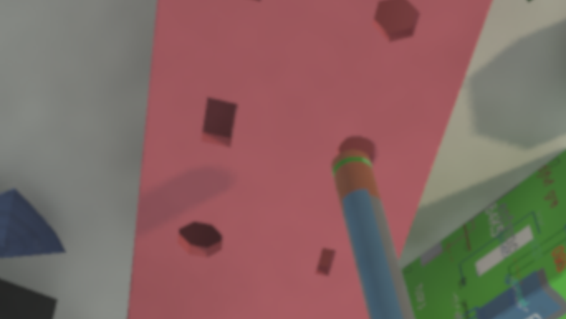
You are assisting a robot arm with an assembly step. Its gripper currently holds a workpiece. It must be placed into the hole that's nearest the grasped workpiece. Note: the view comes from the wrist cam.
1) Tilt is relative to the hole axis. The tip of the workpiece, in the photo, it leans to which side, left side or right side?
left
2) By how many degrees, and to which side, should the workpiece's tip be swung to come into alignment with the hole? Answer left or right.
7 degrees, right
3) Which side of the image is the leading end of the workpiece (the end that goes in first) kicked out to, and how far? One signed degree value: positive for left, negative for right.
7°
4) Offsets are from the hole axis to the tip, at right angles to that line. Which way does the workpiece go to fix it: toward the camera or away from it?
Away from the camera, 7 mm.
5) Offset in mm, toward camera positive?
7 mm
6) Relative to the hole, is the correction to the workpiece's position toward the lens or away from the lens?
Away from the lens
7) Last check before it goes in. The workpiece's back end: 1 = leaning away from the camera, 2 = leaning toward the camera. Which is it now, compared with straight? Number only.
1
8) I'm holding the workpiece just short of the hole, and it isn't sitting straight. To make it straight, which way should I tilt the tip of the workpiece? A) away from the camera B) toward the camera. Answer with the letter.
A
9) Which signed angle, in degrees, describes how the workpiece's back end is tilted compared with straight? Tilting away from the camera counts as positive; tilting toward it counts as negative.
+12°
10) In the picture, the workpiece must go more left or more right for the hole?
More right
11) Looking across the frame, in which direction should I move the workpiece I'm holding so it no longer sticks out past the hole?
To the right.
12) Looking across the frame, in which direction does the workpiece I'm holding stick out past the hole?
To the left.
